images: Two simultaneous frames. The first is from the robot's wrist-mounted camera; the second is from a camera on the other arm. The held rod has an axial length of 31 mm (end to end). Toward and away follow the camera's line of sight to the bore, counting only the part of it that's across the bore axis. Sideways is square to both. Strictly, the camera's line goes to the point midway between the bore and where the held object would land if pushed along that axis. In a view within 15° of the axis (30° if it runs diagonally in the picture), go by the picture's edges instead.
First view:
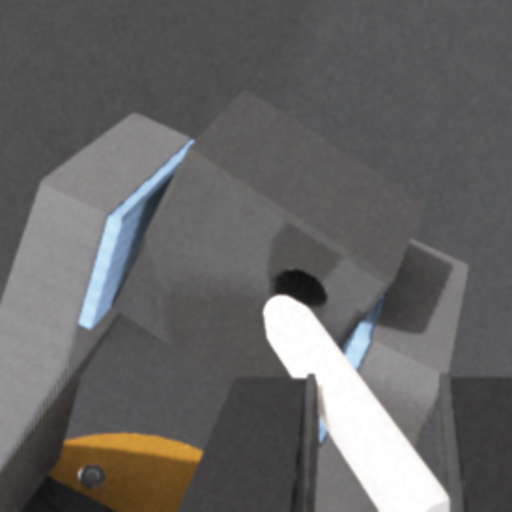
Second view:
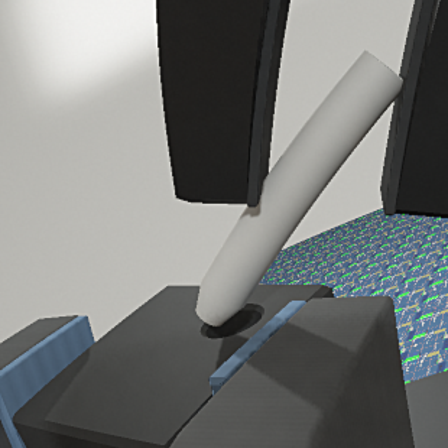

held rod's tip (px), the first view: (277, 307)
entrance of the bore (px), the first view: (298, 295)
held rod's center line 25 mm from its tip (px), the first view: (394, 475)
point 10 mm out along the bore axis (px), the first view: (265, 357)
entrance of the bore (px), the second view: (232, 320)
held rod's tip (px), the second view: (209, 315)
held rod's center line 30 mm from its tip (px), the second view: (381, 72)
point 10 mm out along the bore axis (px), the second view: (207, 233)
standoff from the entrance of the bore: 1.6 mm
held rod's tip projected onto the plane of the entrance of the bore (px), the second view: (213, 328)
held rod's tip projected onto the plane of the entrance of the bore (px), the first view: (282, 298)

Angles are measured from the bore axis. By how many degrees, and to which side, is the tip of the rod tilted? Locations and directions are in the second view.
44° to the left

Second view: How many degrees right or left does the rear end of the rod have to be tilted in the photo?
44° left.
